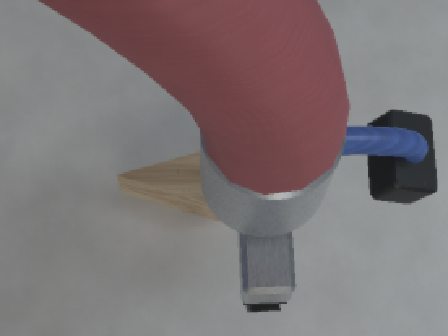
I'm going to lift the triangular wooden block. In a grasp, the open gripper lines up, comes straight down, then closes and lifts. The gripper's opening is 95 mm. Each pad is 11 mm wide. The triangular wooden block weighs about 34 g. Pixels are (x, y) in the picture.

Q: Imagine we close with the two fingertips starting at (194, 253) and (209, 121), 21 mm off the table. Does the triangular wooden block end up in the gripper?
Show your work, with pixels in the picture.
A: Way in: clear.
The fingers overlap it by 17 mm from their tips.
Width at the pads: 37 mm
Once gripped, the pads press on it about 15° from head-on.
Weight: about 34 g
Center of mass: (187, 184), 11 mm horizontally from the middle of where it's gripped
The pads can hold that.
Answer: Yes.
